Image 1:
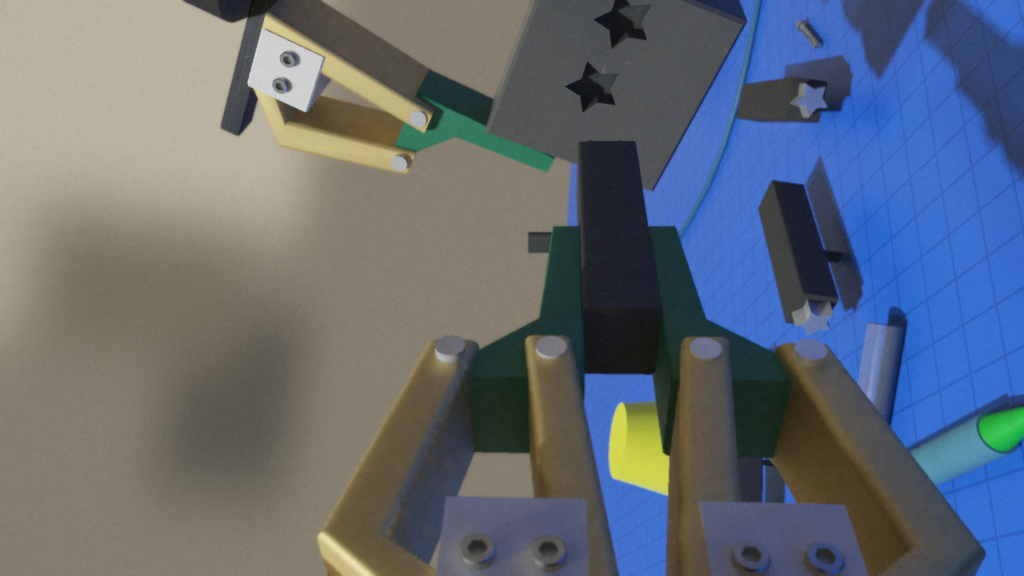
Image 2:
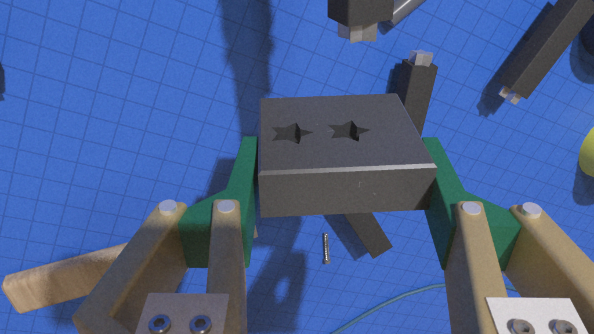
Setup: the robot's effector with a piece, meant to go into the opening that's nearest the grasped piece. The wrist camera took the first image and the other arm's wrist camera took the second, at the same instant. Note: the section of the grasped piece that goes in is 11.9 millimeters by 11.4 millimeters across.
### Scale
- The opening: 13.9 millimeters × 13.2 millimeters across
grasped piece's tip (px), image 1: (604, 158)
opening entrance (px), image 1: (593, 88)
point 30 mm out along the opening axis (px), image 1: (593, 147)
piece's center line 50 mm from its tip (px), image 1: (616, 296)
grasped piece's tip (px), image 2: (359, 37)
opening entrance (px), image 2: (347, 130)
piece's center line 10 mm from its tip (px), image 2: (360, 1)
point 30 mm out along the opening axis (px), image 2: (352, 37)
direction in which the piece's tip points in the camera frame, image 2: [0.04, 0.84, 0.53]
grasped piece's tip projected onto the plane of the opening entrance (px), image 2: (353, 124)
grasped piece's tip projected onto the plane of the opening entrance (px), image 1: (603, 101)
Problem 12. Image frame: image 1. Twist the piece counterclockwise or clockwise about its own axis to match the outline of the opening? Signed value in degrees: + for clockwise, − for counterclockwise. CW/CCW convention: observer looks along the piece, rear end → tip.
21
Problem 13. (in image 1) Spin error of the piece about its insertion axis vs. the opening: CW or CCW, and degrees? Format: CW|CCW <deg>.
CCW 21
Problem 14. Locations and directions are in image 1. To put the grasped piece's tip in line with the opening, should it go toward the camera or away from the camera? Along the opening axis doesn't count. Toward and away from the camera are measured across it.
toward
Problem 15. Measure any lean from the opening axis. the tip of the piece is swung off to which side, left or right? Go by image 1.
left
